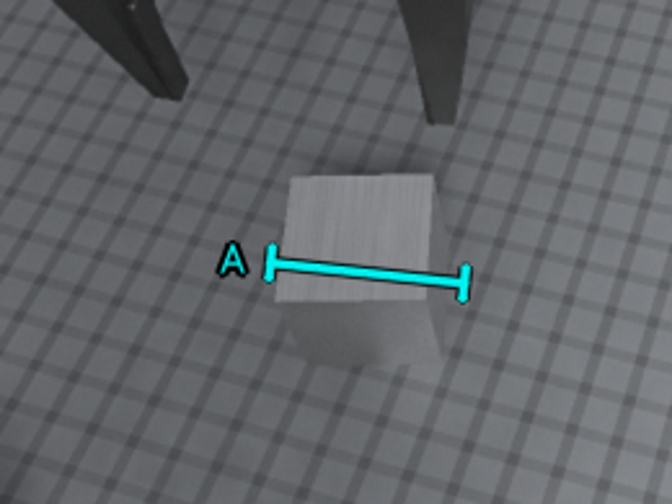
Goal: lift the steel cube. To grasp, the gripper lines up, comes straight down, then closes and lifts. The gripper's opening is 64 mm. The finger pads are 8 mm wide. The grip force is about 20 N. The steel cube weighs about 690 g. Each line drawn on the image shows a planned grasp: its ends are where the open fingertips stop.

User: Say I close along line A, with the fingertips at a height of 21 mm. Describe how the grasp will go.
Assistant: It's held firmly, and lifts cleanly.
